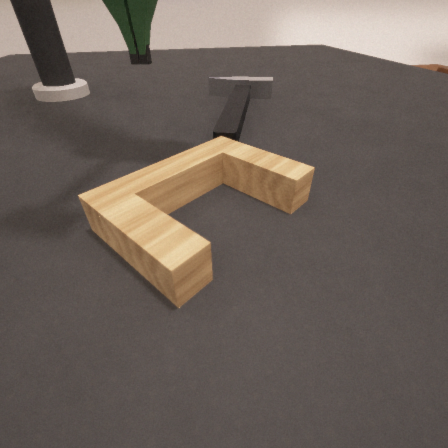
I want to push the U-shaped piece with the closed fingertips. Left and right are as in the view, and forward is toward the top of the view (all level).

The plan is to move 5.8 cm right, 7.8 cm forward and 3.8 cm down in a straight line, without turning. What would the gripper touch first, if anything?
Nothing
